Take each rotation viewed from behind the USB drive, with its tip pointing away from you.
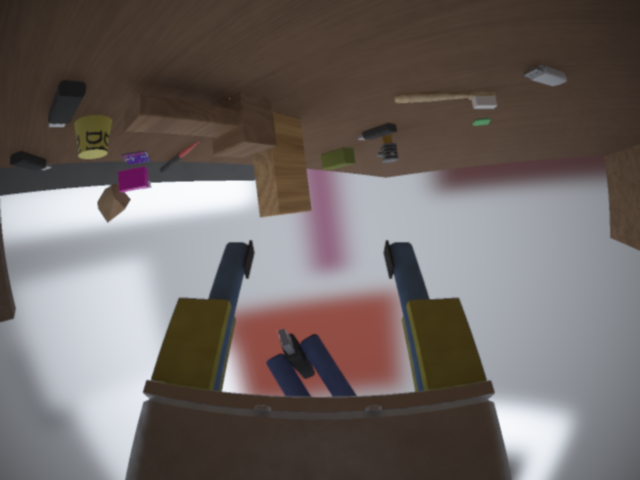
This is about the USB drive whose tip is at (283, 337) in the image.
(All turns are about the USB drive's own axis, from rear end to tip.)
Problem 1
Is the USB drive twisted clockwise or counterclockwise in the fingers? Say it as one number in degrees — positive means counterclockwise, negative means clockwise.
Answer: 9
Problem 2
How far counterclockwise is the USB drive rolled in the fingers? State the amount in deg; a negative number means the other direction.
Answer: 9
